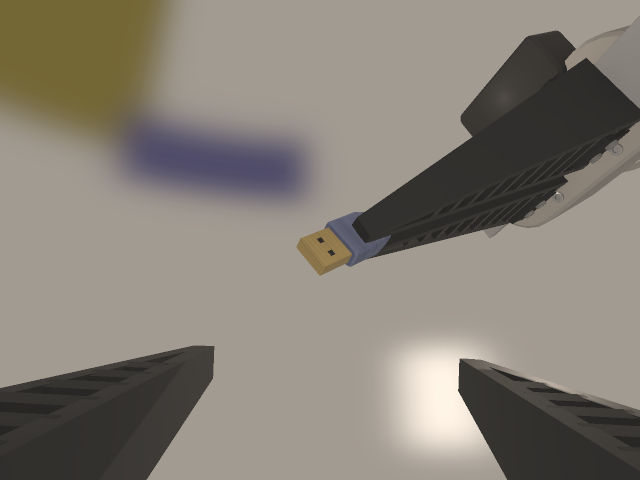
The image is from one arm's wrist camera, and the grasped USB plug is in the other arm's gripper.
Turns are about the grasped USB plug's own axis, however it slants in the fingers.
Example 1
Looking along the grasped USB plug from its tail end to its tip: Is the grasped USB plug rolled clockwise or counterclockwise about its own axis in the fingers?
clockwise
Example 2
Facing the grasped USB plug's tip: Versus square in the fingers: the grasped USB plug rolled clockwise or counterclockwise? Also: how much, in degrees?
7.6° counterclockwise
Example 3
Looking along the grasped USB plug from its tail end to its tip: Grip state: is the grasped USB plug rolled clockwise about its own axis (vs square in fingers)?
yes
